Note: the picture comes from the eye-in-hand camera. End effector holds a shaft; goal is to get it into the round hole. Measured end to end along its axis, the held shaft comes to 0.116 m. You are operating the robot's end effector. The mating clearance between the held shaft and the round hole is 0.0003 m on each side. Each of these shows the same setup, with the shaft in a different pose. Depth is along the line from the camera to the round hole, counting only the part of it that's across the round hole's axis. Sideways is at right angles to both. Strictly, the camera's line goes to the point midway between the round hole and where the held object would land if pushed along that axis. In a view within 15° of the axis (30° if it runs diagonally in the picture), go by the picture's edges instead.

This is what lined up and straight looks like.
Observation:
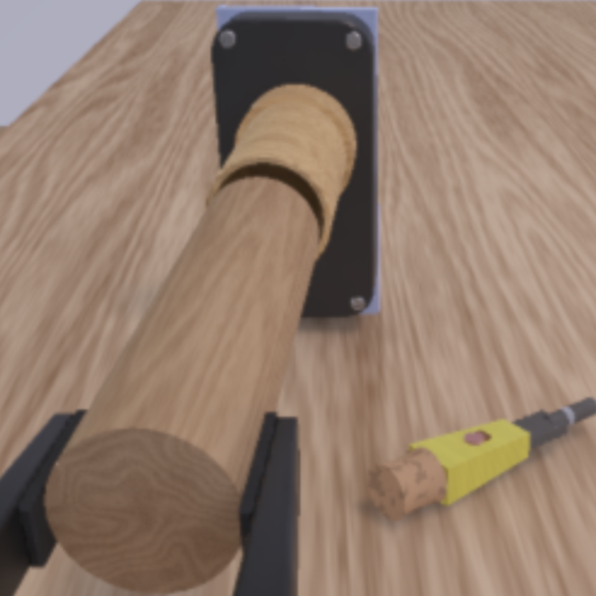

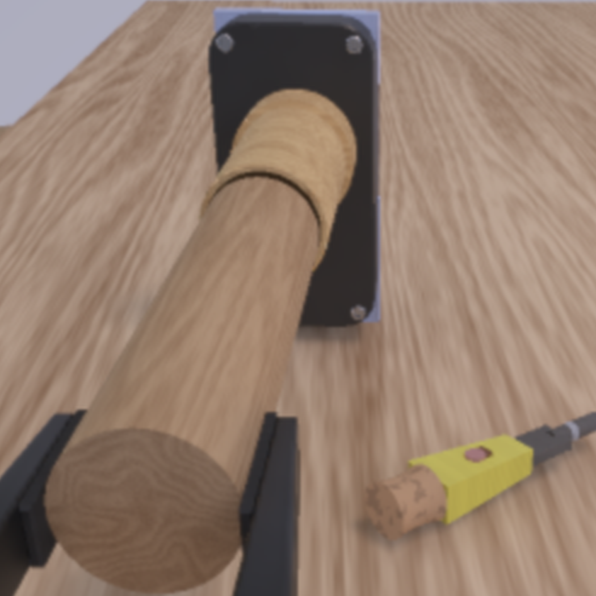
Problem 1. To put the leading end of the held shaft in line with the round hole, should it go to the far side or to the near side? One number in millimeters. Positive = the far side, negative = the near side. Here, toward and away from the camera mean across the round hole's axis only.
0
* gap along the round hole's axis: 4 mm

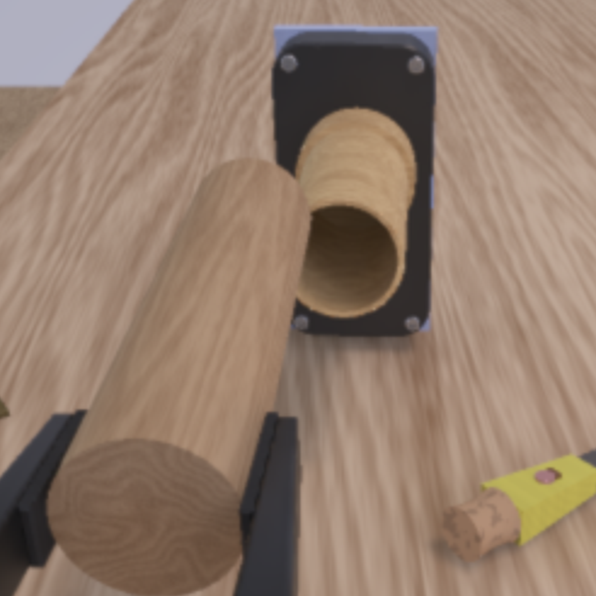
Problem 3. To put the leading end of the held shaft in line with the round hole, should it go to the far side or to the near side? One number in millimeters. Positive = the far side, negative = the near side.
+6
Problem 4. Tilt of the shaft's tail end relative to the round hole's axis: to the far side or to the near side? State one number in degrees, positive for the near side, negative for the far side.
0
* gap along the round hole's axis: 6 mm

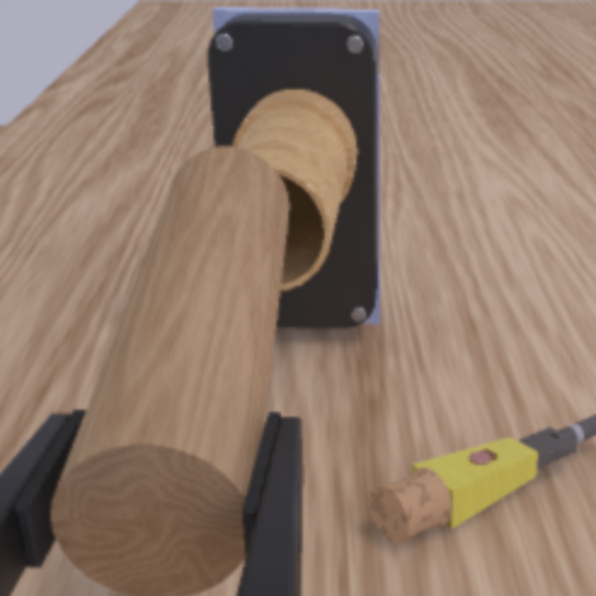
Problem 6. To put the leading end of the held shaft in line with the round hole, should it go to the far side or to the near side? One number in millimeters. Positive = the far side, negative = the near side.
+2
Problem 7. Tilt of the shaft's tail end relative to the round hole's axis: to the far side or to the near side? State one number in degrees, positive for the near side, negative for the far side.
-2
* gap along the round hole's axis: 1 mm

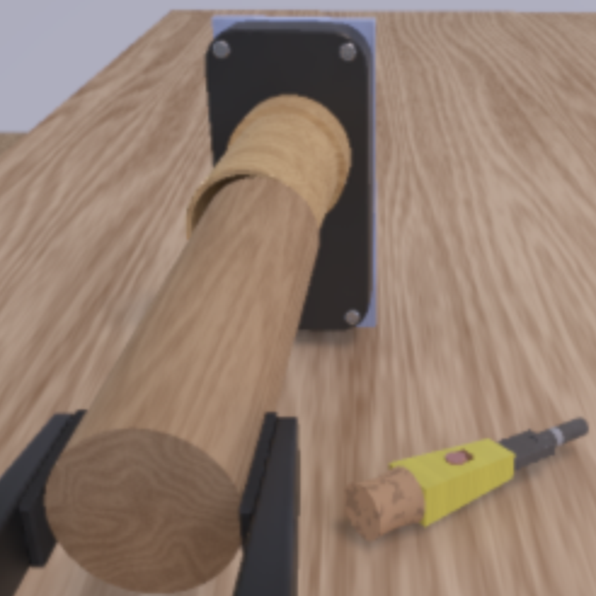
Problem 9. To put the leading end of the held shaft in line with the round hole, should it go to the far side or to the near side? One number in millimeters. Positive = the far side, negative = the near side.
+3
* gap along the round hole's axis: 6 mm

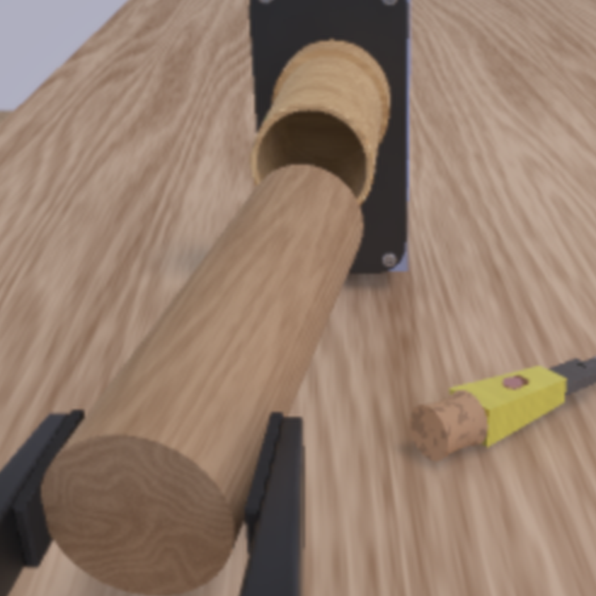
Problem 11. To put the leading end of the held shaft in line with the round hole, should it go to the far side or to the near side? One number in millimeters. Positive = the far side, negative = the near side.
-6
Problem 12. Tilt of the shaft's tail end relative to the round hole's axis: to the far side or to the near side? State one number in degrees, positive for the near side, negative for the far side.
-3
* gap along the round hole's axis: 24 mm

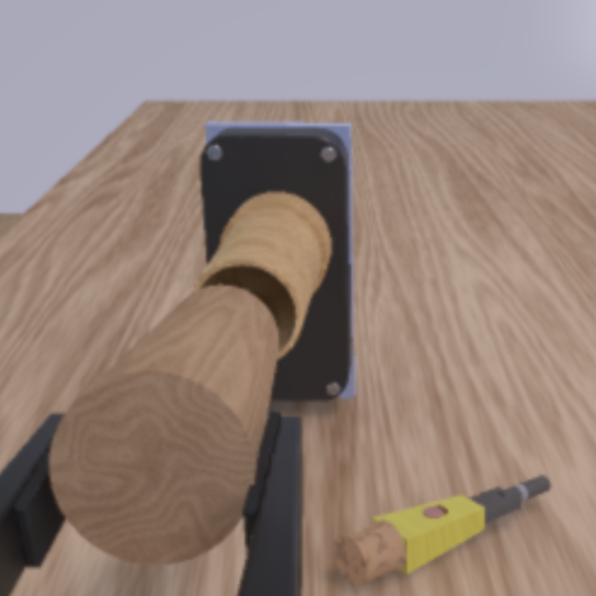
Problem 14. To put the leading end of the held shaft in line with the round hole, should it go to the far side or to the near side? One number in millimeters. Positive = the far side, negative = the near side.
+2
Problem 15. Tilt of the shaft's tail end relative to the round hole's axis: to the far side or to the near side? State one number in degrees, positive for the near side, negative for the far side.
+13
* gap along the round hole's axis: 30 mm
